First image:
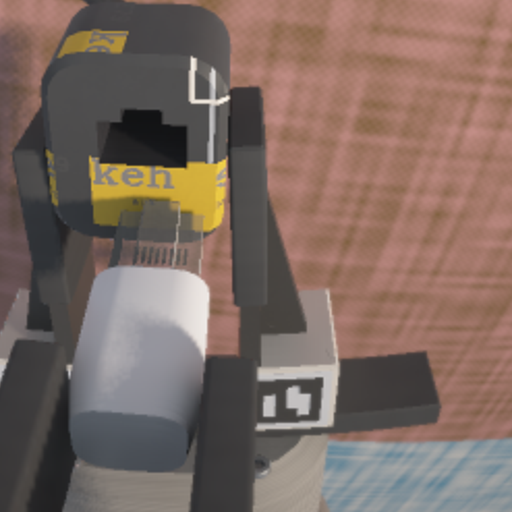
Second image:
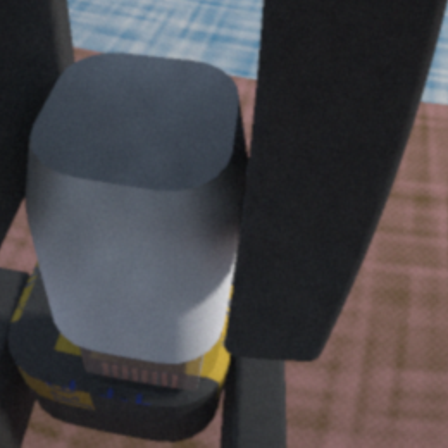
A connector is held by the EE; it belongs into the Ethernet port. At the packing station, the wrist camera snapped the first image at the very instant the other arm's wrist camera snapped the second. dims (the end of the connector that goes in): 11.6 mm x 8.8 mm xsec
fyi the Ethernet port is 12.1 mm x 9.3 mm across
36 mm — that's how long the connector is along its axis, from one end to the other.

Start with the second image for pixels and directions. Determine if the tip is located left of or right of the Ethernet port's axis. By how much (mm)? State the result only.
left, 1.0 mm

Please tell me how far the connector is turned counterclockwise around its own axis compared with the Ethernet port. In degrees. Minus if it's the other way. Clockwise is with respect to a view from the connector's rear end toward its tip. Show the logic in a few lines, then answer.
Across its tip, its midline runs from (94, 346) to (201, 365)
Matched to the Ethernet port, that would run from (94, 346) to (201, 365)
So it's rolled about 0°
Final answer: 0

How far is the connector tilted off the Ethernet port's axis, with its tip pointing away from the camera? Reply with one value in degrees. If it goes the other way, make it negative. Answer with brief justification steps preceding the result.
Tip at (147, 356)
30 mm back along its center line: (141, 180)
If it were straight, that would be at (133, 186)
The difference has a component of 5.2 px away from the camera
At about 10.69 px/mm, that's 5.2 / 10.69 = 0.5 mm
Its rear end leans asin(0.5 / 30) = 1° that way, so its tip points toward the camera
Final answer: -1

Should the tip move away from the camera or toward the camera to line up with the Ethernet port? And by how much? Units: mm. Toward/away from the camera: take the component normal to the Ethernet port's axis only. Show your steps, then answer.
The second image: tip at (147, 356), Ethernet port at (149, 256)
The first image: tip at (162, 229), Ethernet port at (142, 145)
Let g be the gap along the axis, d the offset away from the second image's camera, and s the offset to the right in the second image
s ≈ -1.0 mm
In the second image it looks -11.4 mm out along the axis: 0.55 g + 0.84 d + 0.01 s = -11.4
In the first image it looks 11.3 mm out along the axis: 0.59 g - 0.72 d - 0.36 s = 11.3
Solving: g = 1.1 mm, d = -14.3 mm
Final answer: away, 14.3 mm

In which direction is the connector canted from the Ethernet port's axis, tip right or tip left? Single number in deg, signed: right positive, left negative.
-1
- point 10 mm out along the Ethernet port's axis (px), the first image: (131, 191)
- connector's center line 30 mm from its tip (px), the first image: (136, 397)
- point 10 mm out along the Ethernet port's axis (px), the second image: (146, 208)
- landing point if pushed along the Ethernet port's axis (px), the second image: (147, 360)
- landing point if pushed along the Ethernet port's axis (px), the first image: (163, 224)
